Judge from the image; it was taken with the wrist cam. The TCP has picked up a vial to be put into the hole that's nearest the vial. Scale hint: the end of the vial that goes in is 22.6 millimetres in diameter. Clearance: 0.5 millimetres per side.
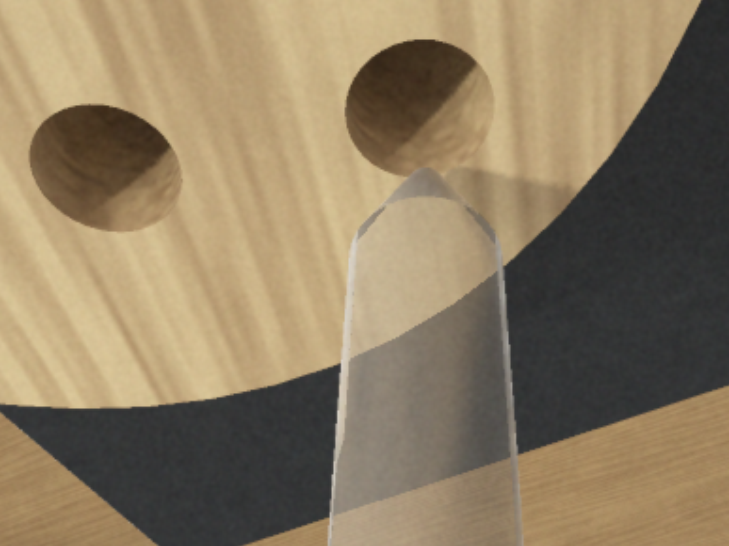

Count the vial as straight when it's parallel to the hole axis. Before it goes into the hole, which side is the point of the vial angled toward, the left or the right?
It's angled toward the right.
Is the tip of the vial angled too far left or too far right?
Too far right
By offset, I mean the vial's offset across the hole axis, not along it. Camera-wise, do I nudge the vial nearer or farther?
nearer
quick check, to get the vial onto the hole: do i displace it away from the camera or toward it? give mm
toward the camera, 7.9 mm
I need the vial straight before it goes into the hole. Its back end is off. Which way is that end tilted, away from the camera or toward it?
Toward the camera.
